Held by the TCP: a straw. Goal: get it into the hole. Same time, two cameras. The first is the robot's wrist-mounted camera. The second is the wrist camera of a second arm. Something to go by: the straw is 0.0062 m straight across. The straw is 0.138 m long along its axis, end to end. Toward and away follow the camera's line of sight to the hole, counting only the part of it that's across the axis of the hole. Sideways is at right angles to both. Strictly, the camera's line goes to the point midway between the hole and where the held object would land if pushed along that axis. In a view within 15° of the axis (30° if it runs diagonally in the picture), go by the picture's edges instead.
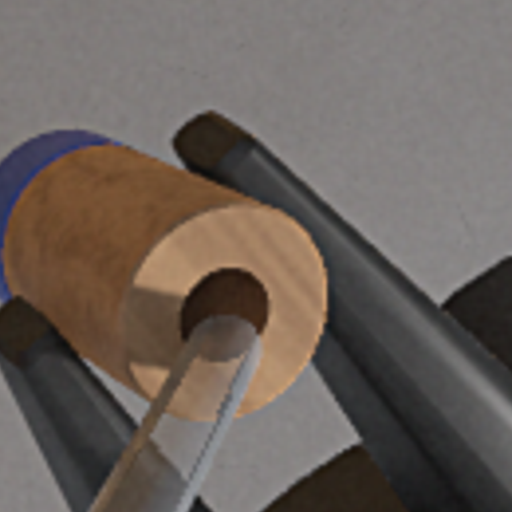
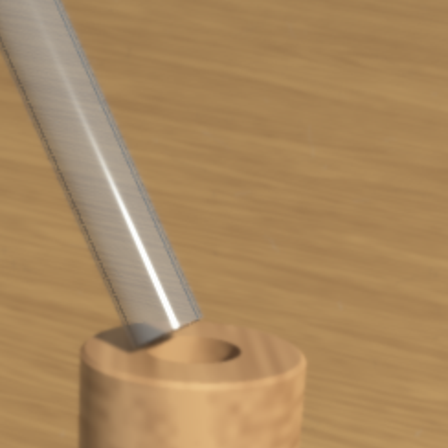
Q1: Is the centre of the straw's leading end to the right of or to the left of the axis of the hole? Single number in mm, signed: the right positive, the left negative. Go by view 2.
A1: -2.0
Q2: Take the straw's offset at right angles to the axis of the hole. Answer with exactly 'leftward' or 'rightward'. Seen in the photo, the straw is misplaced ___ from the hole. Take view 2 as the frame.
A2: leftward
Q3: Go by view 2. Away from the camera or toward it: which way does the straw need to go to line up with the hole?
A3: away
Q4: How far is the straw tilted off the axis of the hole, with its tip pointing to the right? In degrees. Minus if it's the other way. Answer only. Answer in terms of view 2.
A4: 27
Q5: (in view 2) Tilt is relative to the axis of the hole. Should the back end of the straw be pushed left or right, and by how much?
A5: Right, 27°
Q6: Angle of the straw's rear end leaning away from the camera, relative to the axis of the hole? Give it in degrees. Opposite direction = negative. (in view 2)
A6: 18
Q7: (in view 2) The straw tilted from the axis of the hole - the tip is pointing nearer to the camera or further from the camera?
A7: Nearer
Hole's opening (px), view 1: (224, 315)
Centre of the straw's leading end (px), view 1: (224, 350)
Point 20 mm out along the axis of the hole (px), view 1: (328, 372)
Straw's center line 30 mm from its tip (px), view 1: (156, 477)
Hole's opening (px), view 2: (192, 349)
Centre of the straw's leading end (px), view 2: (168, 333)
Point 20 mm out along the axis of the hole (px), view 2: (205, 99)
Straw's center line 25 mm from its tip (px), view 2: (41, 51)
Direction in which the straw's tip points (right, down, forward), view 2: [0.41, 0.91, -0.03]
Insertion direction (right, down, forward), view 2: [-0.03, 0.95, 0.30]
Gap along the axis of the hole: 1.7 mm
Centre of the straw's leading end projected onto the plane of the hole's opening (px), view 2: (167, 353)
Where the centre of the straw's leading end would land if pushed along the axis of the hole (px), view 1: (216, 345)
